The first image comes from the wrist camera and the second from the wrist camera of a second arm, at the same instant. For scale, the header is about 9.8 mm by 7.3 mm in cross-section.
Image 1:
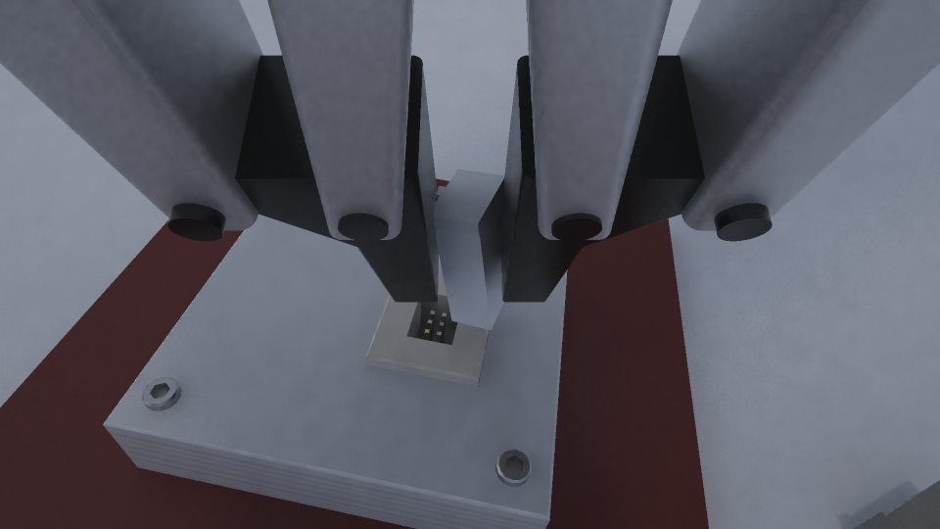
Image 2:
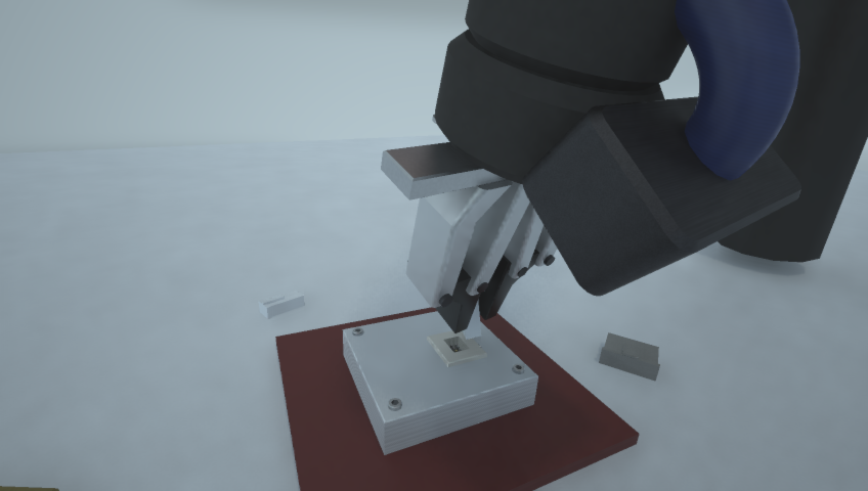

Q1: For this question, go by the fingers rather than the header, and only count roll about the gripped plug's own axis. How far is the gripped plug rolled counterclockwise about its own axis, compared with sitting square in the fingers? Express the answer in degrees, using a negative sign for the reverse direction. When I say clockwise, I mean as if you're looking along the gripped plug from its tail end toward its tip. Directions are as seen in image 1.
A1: -22

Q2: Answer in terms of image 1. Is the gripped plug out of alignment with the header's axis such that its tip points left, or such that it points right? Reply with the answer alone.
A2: right

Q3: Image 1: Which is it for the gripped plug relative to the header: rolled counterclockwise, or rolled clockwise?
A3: clockwise

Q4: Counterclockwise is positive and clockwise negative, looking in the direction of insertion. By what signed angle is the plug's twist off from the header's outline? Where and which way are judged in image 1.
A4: -12°
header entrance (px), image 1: (436, 317)
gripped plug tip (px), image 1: (481, 305)
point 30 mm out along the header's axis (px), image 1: (444, 163)
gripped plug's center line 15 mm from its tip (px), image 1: (472, 234)
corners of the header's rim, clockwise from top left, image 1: (421, 291), (463, 299), (452, 345), (406, 336)
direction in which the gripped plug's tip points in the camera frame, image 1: [0.10, 0.72, 0.69]
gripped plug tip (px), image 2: (470, 331)
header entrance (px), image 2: (456, 344)
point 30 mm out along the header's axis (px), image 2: (461, 278)
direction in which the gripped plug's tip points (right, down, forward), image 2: [0.12, 0.90, 0.42]
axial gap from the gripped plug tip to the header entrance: 3.6 mm
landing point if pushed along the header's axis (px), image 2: (469, 339)
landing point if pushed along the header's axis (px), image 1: (479, 319)
